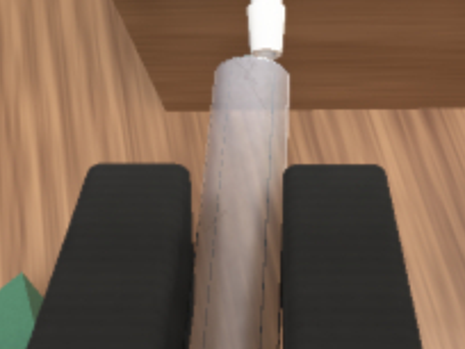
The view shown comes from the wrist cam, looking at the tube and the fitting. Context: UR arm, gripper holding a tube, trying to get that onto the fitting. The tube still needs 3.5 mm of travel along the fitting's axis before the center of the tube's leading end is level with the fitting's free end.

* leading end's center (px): [252, 75]
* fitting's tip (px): [266, 54]
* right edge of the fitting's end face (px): [281, 54]
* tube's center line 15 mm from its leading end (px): [242, 210]
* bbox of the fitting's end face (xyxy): [250, 48, 281, 59]
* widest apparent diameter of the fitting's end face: 31 px
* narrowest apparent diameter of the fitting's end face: 12 px
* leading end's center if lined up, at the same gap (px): [265, 82]
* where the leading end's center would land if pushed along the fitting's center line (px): [253, 45]
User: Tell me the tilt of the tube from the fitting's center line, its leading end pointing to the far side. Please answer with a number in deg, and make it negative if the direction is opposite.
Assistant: +10
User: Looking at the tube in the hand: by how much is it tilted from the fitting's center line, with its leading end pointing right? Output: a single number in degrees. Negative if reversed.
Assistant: +3
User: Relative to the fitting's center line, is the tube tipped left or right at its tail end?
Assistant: left
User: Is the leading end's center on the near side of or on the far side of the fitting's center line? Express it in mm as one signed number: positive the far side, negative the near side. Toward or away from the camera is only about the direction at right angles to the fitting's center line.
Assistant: -2.4
